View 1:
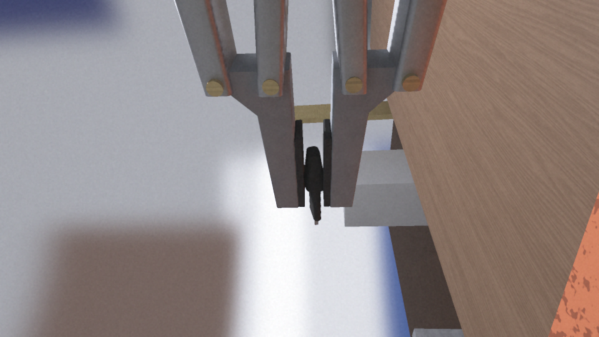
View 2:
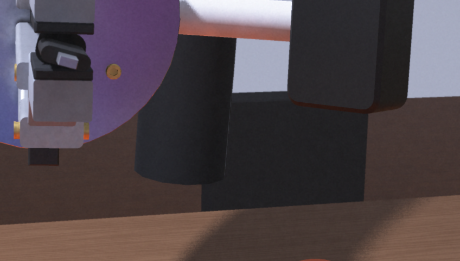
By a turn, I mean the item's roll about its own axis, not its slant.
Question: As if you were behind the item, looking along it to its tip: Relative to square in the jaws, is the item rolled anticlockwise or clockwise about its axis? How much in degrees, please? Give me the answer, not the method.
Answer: 14° anticlockwise
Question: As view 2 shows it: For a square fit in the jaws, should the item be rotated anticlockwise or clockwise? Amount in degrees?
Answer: 14° anticlockwise
